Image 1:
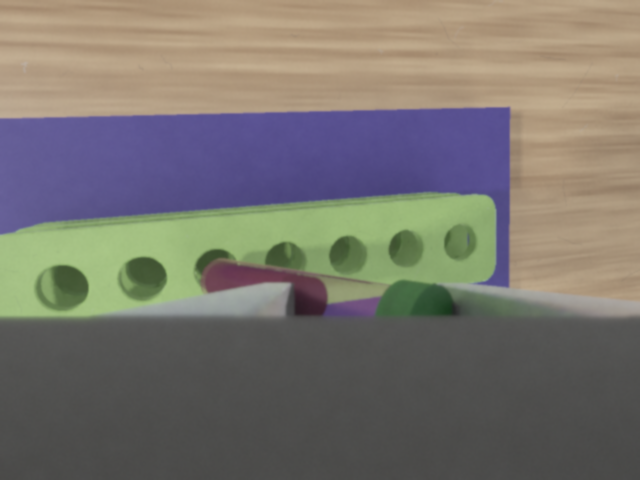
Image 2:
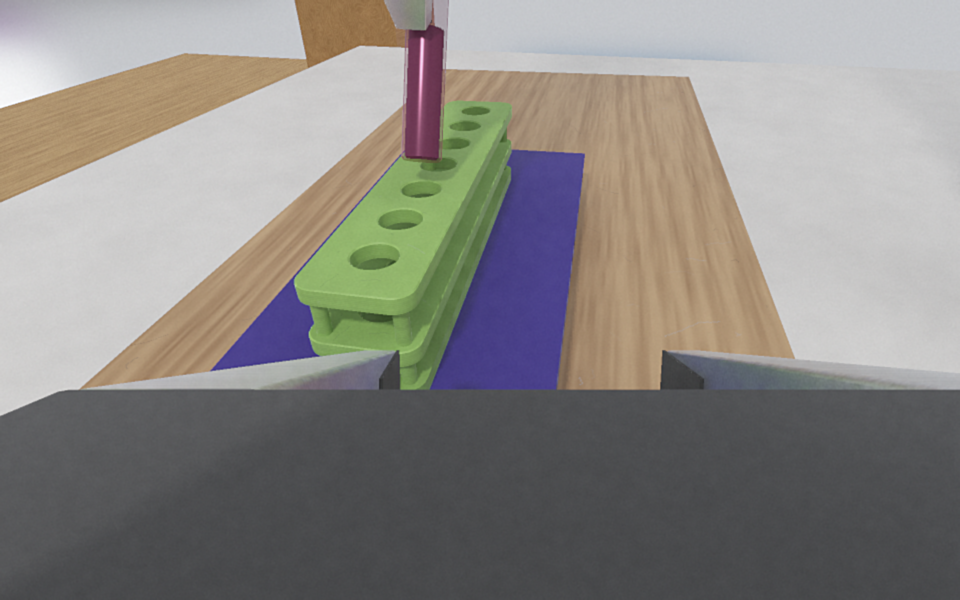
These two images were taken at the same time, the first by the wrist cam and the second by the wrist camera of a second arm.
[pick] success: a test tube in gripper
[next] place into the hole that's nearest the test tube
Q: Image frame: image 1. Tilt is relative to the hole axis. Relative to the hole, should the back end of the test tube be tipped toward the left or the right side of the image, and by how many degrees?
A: Toward the left side, 27 degrees

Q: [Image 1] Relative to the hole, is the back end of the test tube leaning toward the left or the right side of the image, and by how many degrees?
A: Toward the right side, 27 degrees

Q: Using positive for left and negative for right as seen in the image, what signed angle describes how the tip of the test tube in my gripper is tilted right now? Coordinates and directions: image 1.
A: 27°

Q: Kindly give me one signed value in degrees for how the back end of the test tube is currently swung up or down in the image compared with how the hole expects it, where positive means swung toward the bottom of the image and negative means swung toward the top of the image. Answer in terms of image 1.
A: -3°

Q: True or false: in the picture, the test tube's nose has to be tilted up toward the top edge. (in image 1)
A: True

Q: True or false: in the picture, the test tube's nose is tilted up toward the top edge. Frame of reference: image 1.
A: False

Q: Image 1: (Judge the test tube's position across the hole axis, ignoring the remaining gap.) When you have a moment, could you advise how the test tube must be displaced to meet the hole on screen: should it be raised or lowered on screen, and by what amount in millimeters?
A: Raised, 1.1 mm
